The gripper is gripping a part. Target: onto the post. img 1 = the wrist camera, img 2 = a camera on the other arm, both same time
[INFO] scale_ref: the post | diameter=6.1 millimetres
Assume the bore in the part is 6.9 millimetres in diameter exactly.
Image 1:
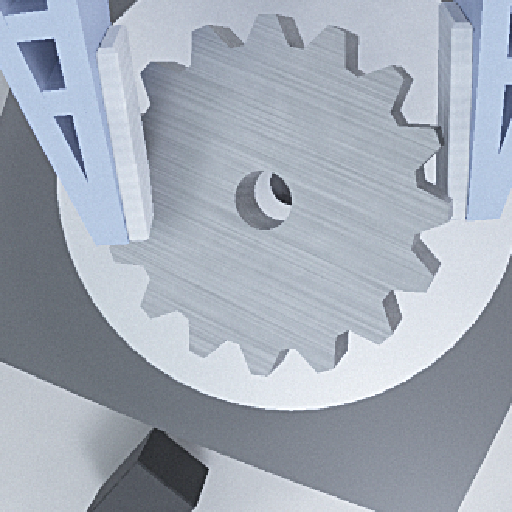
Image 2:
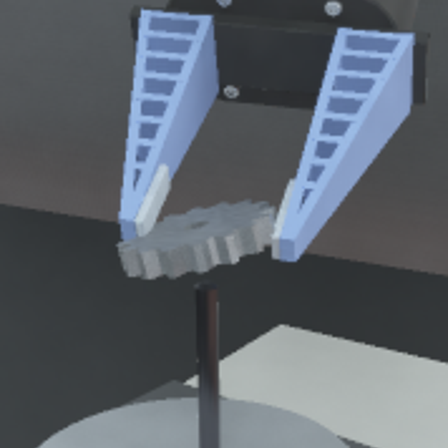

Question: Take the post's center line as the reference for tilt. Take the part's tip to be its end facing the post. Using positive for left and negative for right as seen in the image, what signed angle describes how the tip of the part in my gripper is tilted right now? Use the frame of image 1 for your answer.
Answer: -14°
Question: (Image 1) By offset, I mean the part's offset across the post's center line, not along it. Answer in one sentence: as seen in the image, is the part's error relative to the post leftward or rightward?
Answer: Its error is leftward.
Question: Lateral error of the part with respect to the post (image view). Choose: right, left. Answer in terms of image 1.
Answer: Left
